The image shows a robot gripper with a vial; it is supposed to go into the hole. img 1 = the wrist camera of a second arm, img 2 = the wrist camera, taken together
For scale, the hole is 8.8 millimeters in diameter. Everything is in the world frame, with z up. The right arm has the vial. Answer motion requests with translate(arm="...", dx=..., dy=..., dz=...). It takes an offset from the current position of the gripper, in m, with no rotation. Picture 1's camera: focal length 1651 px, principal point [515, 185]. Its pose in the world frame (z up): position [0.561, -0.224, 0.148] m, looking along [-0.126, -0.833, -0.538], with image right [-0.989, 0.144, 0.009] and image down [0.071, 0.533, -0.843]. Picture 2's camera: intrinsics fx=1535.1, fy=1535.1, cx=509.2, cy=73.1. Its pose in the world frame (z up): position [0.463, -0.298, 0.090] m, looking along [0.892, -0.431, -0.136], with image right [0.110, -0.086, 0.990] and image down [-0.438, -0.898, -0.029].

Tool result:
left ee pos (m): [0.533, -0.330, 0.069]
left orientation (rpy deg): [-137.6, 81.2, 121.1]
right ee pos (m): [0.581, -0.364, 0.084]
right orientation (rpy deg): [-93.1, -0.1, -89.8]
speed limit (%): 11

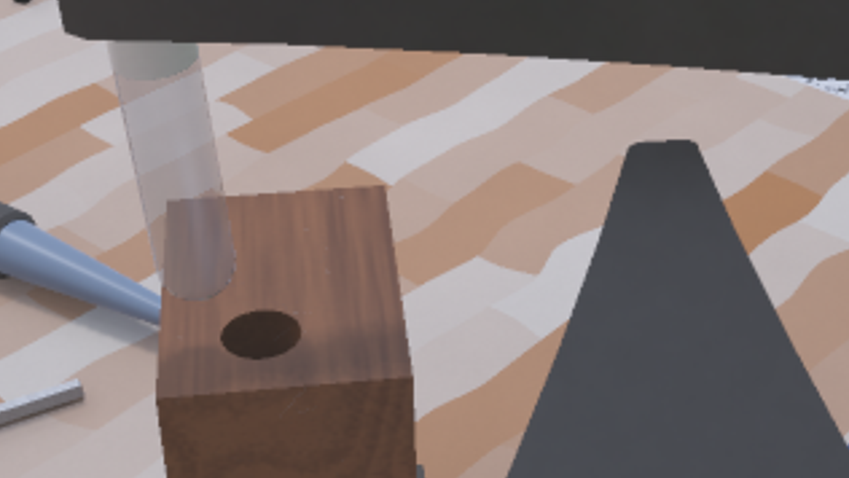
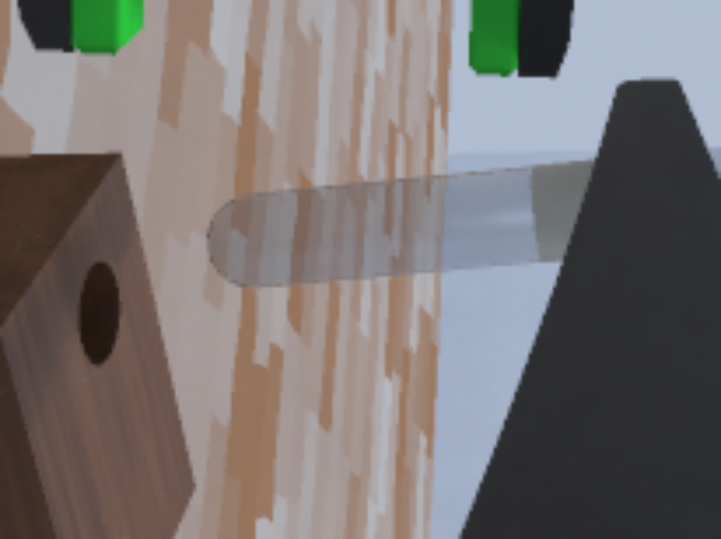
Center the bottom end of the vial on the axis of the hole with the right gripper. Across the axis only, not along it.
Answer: translate(arm="right", dx=-0.006, dy=-0.003, dz=0.000)
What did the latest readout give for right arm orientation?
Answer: [-93.1, -0.1, -89.8]
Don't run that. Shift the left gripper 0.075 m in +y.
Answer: translate(arm="left", dx=0.000, dy=0.075, dz=0.000)
